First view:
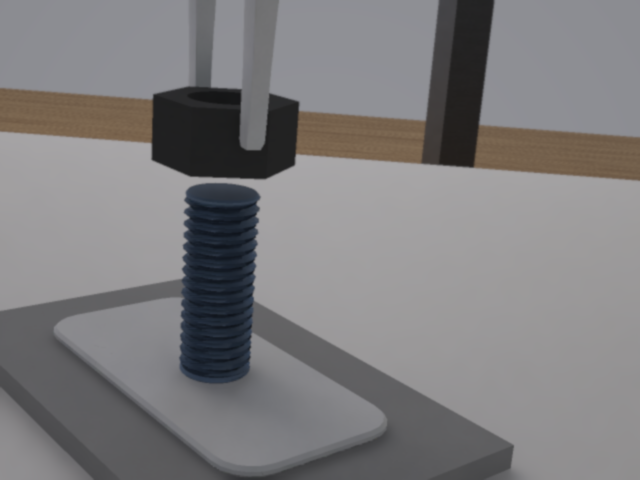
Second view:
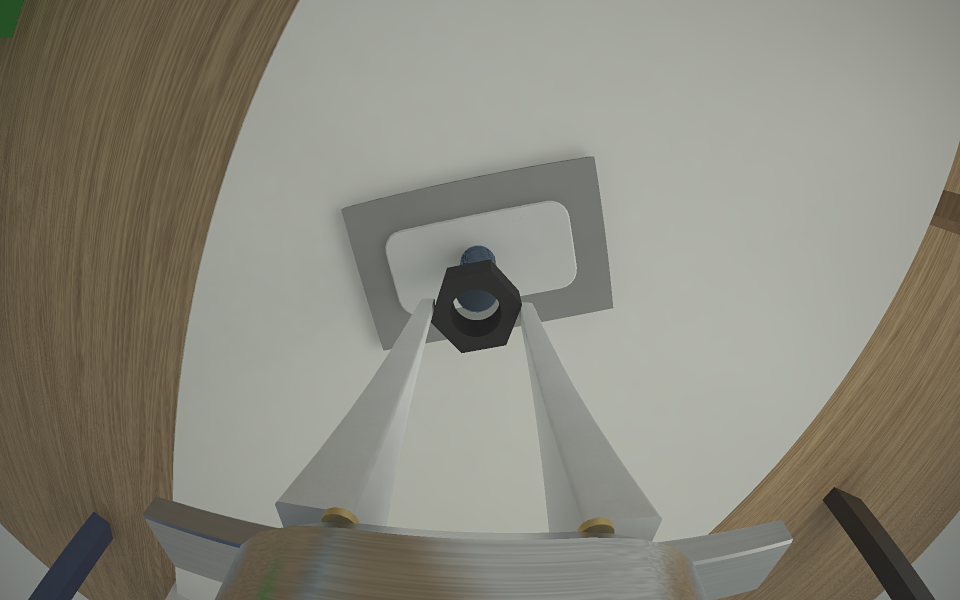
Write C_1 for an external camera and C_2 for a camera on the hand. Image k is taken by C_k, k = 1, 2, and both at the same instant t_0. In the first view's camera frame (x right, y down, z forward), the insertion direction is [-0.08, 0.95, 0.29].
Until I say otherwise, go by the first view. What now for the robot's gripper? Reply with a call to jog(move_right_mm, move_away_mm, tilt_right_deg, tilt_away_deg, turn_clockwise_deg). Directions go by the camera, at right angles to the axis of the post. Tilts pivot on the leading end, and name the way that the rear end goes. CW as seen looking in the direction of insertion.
jog(0.0, 0.1, 0, 0, 0)
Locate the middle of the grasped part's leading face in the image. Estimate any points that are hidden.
(224, 163)
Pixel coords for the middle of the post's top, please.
(222, 191)
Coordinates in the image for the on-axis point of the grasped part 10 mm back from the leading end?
(225, 125)
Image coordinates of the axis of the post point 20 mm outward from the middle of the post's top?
(226, 115)
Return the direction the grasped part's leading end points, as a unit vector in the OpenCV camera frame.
[-0.08, 0.95, 0.29]
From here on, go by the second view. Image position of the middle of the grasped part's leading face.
(476, 298)
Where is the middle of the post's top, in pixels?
(476, 292)
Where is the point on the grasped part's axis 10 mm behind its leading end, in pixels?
(476, 307)
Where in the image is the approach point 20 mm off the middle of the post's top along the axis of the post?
(476, 309)
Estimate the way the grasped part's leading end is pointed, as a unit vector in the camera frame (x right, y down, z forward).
[0.01, -0.36, 0.93]
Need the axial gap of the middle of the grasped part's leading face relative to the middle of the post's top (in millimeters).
7.4 mm
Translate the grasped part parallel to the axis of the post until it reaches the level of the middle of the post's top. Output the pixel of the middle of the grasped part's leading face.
(476, 292)
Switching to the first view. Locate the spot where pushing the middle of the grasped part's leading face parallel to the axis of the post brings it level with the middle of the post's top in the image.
(222, 191)
